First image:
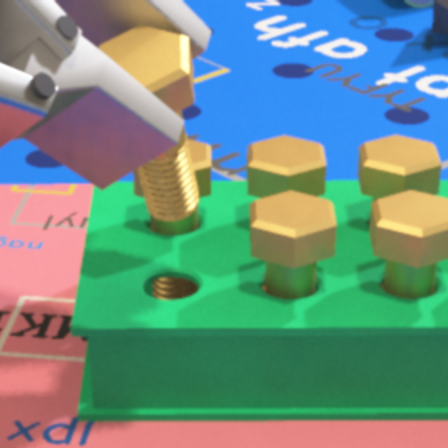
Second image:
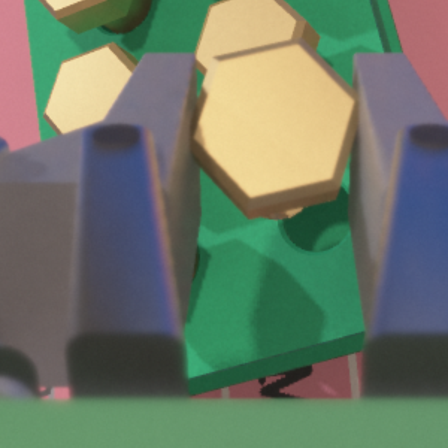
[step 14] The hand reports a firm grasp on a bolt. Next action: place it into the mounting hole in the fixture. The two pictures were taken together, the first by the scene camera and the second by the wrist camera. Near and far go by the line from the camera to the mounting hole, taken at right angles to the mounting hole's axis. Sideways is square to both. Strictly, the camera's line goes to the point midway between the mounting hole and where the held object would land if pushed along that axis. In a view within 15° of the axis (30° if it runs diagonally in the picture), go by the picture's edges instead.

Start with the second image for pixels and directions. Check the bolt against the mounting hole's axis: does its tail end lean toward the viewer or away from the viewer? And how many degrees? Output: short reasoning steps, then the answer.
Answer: Tip at [274, 183]
30 mm back along its center line: [274, 141]
If it were straight, that would be at [192, 133]
The difference has a component of 67.5 px toward the viewer
At about 6.91 px/mm, that's 67.5 / 6.91 = 9.8 mm
Its tail end leans asin(9.8 / 30) = 19° that way, so its tip points away from the viewer
So: Toward, 19 deg
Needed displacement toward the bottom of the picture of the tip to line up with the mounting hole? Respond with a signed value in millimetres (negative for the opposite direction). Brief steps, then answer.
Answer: Tip at [274, 183], mounting hole at [316, 213]
Gap along the axis ≈ 20.6 mm
Pushed straight in, it lands at [316, 208]
Its miss has a component of 4.8 px toward the top of the picture
Scale that way ≈ 5.71 px/mm
Offset = 4.8 / 5.71 = 0.8 mm
So: 0.8
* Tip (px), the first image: [173, 203]
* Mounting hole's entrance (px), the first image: [171, 283]
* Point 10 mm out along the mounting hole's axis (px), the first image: [170, 245]
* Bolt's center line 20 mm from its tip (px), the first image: [158, 137]
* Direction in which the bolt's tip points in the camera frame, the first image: [0.13, 0.58, 0.81]
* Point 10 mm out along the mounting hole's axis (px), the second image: [297, 202]
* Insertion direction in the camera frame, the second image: [0.35, 0.30, 0.89]
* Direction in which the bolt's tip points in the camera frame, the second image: [0.00, 0.27, 0.96]
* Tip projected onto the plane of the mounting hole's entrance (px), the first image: [175, 283]
